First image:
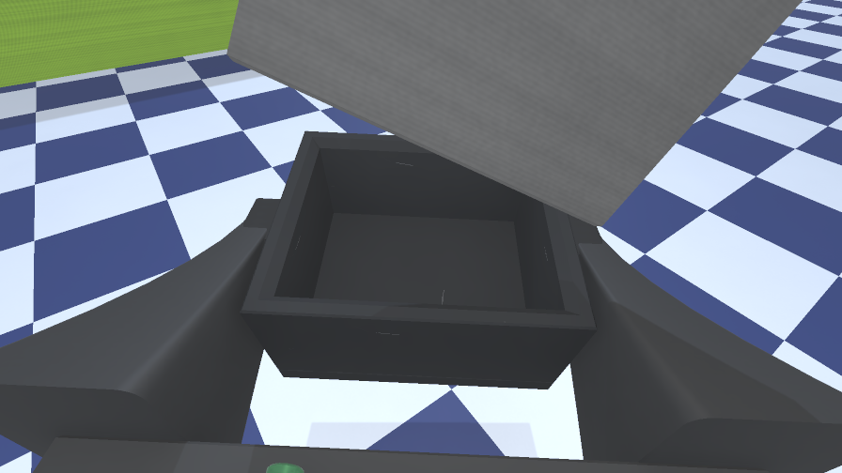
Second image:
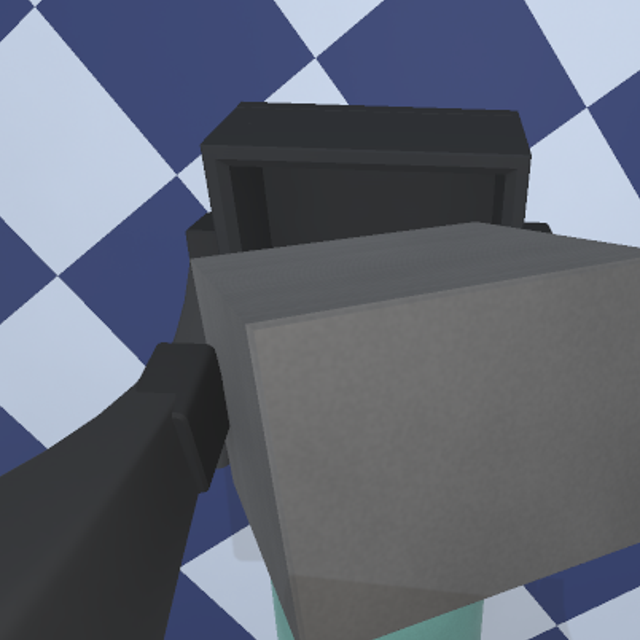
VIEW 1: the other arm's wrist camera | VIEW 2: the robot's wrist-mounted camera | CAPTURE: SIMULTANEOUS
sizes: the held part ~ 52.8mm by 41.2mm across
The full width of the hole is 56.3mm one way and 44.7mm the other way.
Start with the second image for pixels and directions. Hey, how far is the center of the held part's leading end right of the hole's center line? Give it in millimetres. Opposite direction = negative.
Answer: 0.3
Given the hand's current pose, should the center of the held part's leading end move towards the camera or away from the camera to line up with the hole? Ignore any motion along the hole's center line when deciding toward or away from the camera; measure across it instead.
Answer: Towards
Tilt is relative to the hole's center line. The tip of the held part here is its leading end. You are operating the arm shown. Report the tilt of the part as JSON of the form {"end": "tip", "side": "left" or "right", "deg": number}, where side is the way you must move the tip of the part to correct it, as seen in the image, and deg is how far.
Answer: {"end": "tip", "side": "right", "deg": 20}
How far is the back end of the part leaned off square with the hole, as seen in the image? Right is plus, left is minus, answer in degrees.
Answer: 20°
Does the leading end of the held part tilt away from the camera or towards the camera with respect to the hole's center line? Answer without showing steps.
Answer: Away
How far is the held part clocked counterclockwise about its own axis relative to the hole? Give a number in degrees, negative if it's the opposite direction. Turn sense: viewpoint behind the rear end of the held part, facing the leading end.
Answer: 2
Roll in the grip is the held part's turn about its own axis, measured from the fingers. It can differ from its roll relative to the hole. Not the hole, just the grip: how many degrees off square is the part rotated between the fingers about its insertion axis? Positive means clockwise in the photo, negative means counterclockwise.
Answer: -6°
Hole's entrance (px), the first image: [424, 210]
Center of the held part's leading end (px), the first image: [428, 107]
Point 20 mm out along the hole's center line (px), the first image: [427, 138]
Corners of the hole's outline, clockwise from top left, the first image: [318, 141], [535, 152], [568, 305], [271, 291]
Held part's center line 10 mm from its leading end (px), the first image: [458, 49]
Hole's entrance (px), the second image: [369, 274]
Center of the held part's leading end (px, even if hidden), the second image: [356, 348]
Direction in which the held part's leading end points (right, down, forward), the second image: [-0.42, -0.28, 0.87]
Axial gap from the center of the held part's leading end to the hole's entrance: 27.6 mm
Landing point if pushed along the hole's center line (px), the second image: [370, 280]
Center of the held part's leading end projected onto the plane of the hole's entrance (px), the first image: [423, 216]
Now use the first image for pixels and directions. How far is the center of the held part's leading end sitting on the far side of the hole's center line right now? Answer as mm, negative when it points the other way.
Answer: -1.6
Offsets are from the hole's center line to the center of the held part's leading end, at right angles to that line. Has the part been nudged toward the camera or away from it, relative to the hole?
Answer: Toward it
